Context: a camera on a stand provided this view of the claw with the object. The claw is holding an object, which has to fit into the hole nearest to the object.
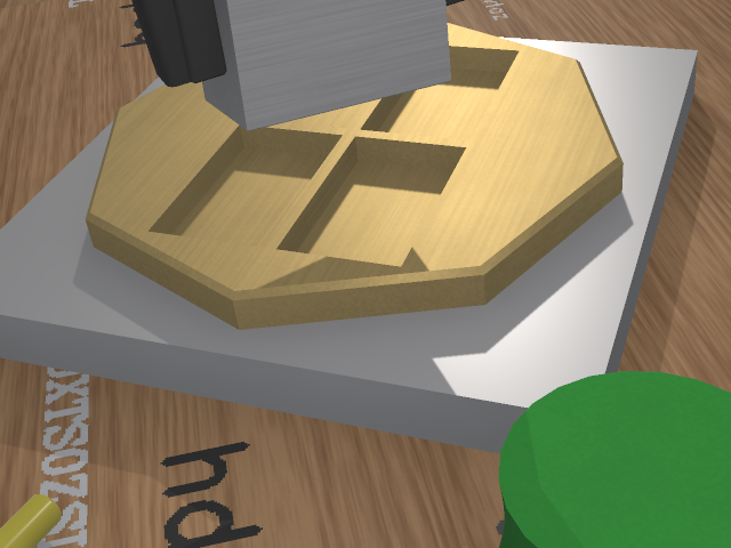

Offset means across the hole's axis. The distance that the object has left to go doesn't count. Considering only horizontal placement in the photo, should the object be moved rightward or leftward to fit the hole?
It should be moved rightward.
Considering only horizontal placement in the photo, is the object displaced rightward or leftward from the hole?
It's displaced leftward.
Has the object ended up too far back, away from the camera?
Yes
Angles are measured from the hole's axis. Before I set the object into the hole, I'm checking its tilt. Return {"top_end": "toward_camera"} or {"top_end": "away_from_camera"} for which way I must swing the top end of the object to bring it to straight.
{"top_end": "toward_camera"}
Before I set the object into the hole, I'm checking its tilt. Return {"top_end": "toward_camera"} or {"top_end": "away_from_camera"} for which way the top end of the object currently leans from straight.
{"top_end": "away_from_camera"}
